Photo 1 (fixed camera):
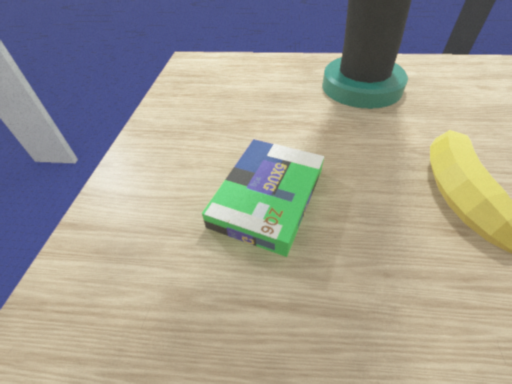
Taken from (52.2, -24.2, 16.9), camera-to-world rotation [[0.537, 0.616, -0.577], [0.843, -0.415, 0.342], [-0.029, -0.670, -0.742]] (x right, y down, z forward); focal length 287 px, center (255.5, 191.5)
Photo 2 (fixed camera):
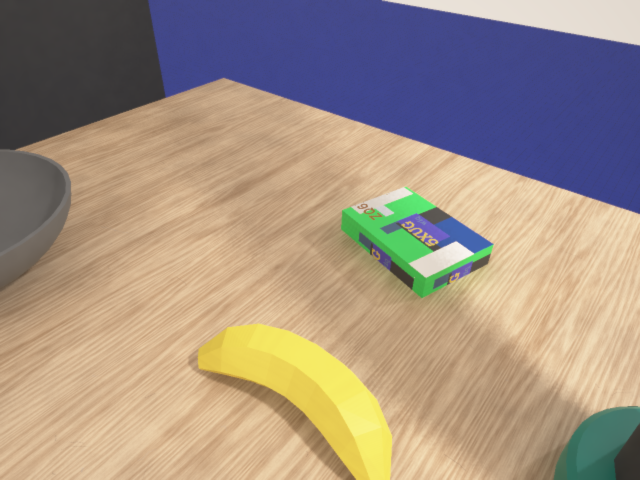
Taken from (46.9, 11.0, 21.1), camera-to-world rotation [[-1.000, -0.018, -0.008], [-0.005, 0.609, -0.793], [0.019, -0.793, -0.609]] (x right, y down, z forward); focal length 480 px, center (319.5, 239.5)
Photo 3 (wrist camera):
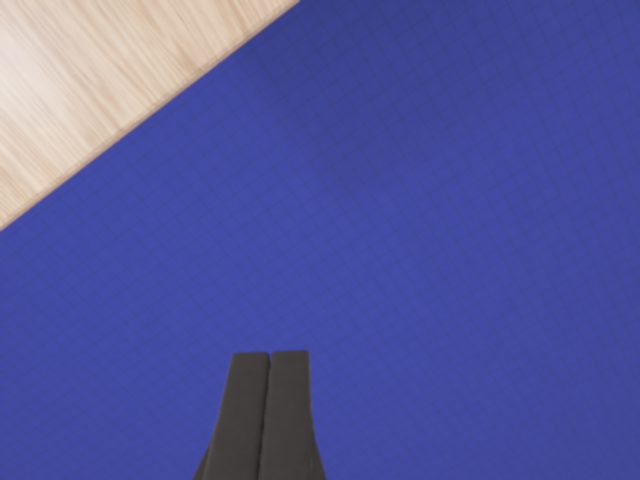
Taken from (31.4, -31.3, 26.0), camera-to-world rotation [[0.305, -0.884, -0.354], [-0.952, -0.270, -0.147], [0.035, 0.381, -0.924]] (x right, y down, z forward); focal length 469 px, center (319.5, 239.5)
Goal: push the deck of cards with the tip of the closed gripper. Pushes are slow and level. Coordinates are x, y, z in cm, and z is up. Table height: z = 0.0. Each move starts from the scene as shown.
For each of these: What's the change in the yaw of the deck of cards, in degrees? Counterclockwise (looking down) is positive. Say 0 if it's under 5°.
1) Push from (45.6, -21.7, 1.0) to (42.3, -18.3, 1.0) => 0
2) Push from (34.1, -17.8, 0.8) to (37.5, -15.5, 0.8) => -18
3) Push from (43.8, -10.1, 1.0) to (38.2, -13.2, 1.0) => 37
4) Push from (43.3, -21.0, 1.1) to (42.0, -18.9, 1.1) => 0
